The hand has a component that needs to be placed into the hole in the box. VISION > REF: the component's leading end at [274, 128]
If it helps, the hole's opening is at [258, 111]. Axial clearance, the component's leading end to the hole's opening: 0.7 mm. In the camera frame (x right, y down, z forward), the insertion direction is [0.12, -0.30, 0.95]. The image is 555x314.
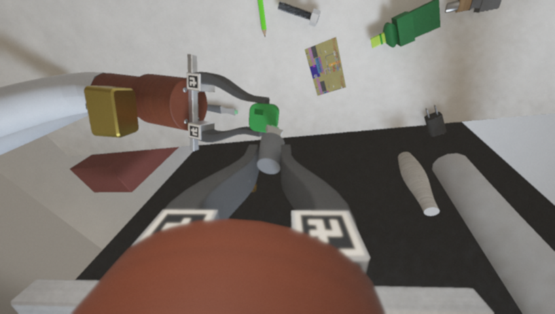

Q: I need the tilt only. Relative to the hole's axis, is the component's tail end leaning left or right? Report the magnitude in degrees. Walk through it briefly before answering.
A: Tip at [274, 128]
50 mm back along its center line: [271, 146]
If it were straight, that would be at [265, 139]
The difference has a component of 6.3 px right
At about 1.34 px/mm, that's 6.3 / 1.34 = 4.7 mm
Its tail end leans asin(4.7 / 50) = 5° that way, so its tip points left
Final answer: 5° right
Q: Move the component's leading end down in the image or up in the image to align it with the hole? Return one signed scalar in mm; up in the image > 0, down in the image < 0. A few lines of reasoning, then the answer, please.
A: Tip at [274, 128], hole at [258, 111]
Gap along the axis ≈ 0.7 mm
Pushed straight in, it lands at [274, 128]
Its miss has a component of 15.9 px down in the image
Scale that way ≈ 1.04 px/mm
Offset = 15.9 / 1.04 = 15.3 mm
Final answer: +15.3
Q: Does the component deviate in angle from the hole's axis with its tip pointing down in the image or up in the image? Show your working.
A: Tip at [274, 128]
50 mm back along its center line: [271, 146]
If it were straight, that would be at [265, 139]
The difference has a component of 6.9 px down in the image
At about 1.32 px/mm, that's 6.9 / 1.32 = 5.2 mm
Its tail end leans asin(5.2 / 50) = 6° that way, so its tip points up in the image
Final answer: up
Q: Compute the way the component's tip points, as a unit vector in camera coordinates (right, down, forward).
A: [0.03, -0.40, 0.92]
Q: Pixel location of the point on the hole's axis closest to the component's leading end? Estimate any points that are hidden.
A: [258, 111]
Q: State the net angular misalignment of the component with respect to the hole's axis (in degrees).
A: 8
